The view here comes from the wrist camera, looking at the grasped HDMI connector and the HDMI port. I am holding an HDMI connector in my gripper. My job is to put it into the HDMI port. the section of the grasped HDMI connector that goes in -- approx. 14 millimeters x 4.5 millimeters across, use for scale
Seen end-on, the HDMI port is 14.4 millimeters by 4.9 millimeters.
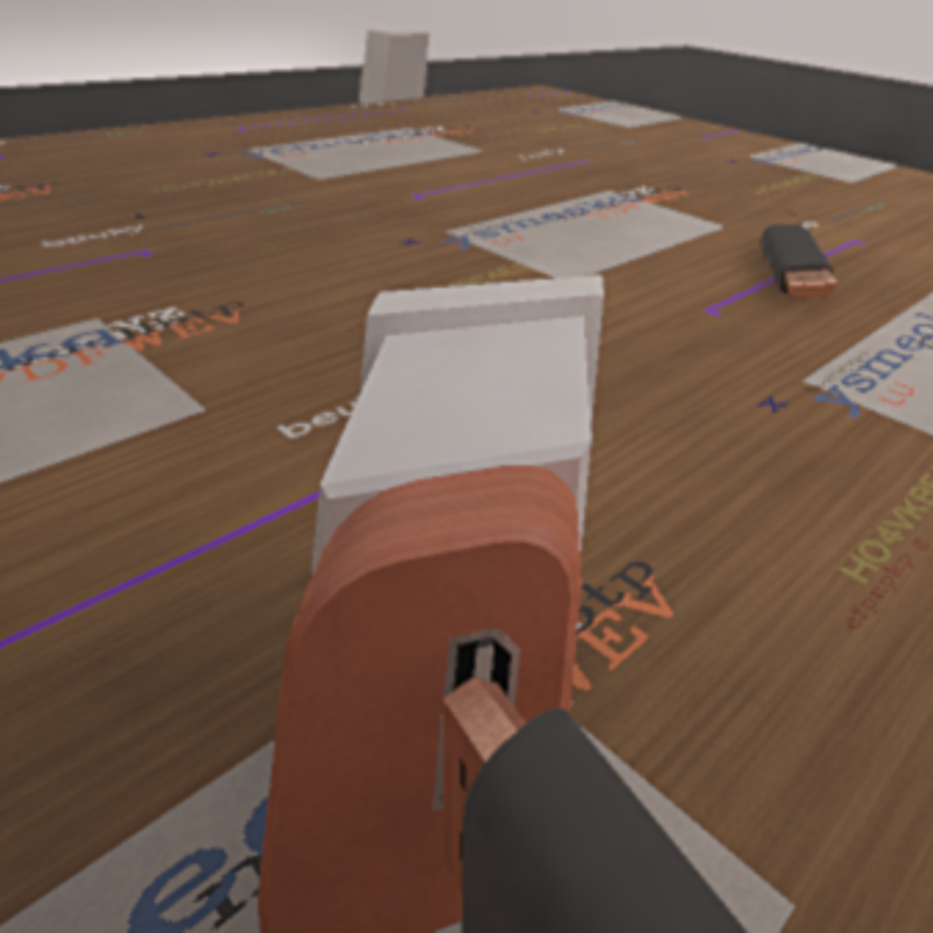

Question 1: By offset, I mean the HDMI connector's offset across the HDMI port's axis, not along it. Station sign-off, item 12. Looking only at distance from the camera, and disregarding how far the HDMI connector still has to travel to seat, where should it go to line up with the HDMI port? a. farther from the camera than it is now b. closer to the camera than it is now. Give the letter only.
a
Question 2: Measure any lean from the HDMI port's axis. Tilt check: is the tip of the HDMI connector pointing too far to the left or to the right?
left
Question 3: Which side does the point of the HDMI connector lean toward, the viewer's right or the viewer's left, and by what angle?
The viewer's left, 28°
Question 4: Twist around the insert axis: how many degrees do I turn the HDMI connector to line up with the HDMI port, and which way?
5°, clockwise
